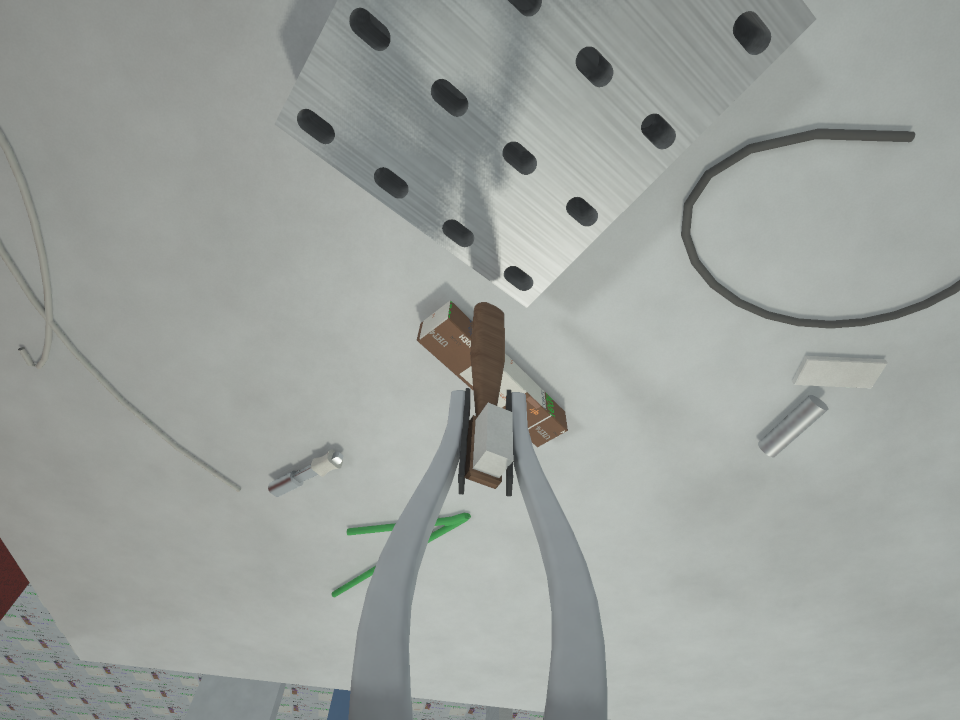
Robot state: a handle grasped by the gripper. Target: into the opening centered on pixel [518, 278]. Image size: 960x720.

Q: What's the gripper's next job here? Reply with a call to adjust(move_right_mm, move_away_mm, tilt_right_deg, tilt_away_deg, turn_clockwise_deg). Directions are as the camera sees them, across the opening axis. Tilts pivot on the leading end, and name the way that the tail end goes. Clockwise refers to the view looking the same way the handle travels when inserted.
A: adjust(13.6, -7.4, 0, 0, 12)

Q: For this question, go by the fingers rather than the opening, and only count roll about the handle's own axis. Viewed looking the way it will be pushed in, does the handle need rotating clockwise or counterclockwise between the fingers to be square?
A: counterclockwise

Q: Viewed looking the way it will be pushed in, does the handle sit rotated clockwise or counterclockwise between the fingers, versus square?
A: clockwise

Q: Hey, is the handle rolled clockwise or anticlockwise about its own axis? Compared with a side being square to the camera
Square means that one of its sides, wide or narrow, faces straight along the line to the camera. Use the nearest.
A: clockwise

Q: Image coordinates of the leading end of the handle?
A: (489, 308)

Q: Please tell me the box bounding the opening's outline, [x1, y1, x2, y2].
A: [503, 265, 533, 291]

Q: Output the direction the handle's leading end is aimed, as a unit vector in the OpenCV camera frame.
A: [0.03, -0.60, 0.80]

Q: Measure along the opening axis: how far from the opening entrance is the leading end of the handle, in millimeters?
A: 14.2 mm

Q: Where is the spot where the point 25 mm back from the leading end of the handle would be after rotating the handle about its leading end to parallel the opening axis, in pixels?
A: (488, 339)

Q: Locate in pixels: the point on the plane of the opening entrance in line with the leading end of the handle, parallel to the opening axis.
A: (490, 292)
